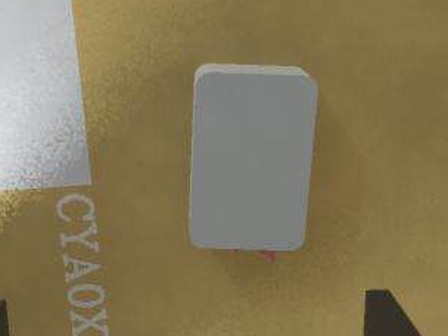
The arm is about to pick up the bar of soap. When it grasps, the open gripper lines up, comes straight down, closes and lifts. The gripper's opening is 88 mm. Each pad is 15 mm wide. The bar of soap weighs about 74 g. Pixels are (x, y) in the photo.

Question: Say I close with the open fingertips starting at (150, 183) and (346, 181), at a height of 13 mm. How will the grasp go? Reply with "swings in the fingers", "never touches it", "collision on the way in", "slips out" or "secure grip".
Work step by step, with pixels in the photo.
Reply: Way in: clear.
The fingers overlap it by 10 mm from their tips.
Width at the pads: 51 mm
Once gripped, the pads press on it head-on.
Weight: about 74 g
Center of mass: (249, 157), 11 mm horizontally from the middle of where it's gripped
The pads can hold that.
Answer: secure grip
